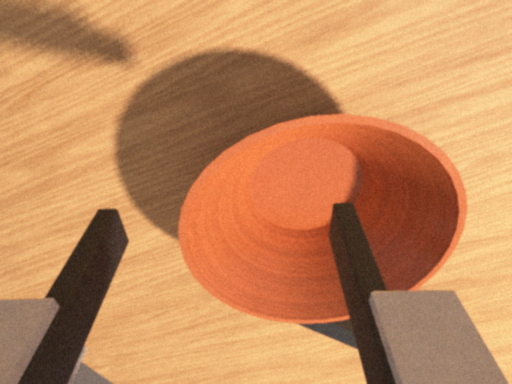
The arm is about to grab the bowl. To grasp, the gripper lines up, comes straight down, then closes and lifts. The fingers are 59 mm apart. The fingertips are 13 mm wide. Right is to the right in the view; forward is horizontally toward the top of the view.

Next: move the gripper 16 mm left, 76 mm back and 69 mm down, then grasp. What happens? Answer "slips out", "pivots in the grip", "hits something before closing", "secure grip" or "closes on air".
pivots in the grip

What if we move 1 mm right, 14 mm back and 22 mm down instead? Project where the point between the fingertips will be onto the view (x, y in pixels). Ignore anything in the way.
[235, 209]

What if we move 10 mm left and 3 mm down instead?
[192, 214]

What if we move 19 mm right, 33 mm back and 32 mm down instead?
[280, 229]

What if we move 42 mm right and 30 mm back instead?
[354, 287]

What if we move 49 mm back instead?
[233, 318]

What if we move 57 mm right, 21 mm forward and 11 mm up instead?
[477, 183]

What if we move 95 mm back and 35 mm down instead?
[240, 308]
